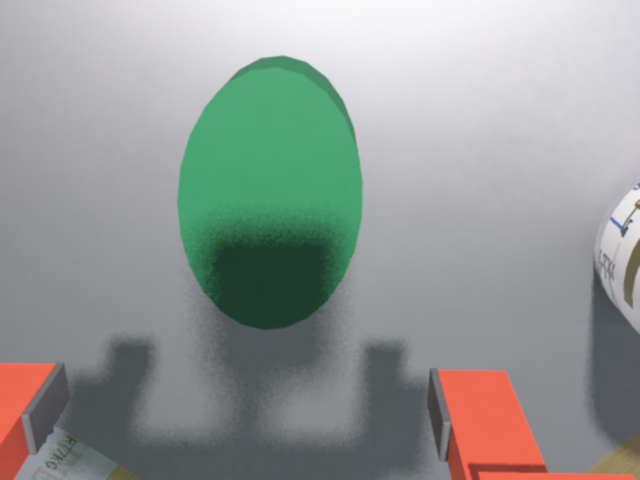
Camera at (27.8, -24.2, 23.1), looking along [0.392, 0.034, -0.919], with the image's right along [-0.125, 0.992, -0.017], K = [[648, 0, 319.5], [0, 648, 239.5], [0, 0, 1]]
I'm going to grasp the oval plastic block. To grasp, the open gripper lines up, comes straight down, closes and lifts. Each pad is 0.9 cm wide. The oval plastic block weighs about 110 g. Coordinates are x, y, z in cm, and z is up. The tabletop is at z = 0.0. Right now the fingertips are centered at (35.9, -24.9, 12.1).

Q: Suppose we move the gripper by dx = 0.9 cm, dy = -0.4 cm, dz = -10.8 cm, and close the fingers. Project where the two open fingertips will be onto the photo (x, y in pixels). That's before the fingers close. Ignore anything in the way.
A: (167, 224) and (371, 226)

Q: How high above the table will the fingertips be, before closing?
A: 1.3 cm

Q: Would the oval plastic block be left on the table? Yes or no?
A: No

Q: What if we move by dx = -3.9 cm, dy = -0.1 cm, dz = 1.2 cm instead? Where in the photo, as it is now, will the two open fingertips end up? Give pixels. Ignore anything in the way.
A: (32, 226) and (479, 231)
